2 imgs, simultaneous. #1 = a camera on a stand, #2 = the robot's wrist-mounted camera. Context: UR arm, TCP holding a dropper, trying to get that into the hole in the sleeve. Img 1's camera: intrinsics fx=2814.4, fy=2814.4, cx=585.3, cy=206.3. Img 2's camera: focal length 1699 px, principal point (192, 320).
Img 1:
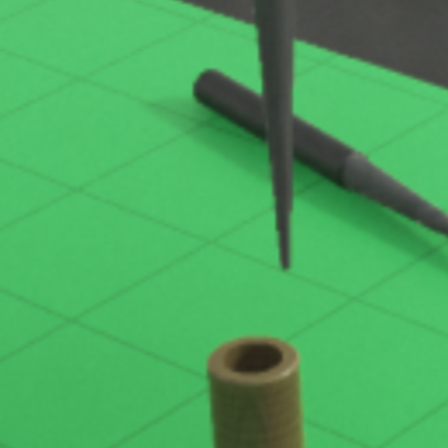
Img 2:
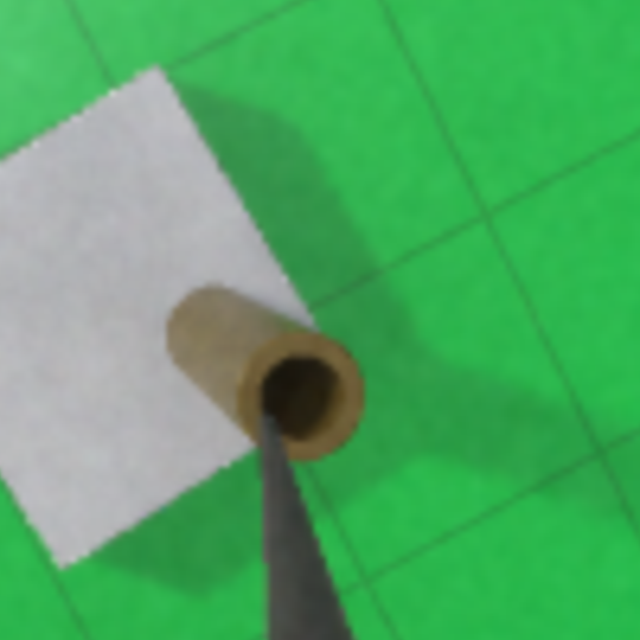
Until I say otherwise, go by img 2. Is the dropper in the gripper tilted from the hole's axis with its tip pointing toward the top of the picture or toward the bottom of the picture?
Up
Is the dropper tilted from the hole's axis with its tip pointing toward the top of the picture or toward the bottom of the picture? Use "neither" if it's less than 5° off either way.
Up
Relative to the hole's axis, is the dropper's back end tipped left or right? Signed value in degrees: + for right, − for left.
-6
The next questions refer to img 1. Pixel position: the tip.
(285, 268)
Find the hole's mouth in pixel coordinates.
(252, 357)
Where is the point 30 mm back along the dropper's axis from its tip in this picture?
(276, 57)
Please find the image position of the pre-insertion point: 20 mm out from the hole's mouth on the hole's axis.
(243, 233)
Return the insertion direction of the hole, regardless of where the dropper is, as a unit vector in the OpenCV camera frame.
[0.01, 0.88, 0.47]
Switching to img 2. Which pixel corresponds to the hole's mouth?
(301, 397)
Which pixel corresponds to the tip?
(266, 421)
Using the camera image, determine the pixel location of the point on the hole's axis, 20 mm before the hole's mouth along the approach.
(347, 430)
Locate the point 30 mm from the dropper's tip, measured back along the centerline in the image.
(297, 575)
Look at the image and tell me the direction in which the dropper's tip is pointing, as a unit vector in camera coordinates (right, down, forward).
[-0.03, -0.32, 0.95]
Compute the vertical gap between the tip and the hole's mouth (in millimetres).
12.9 mm
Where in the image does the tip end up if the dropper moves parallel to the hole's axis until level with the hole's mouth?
(243, 401)
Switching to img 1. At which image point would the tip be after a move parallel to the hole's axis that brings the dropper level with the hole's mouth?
(291, 347)
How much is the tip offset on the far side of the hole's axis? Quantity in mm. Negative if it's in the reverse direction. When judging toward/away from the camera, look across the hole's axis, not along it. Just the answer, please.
2.0
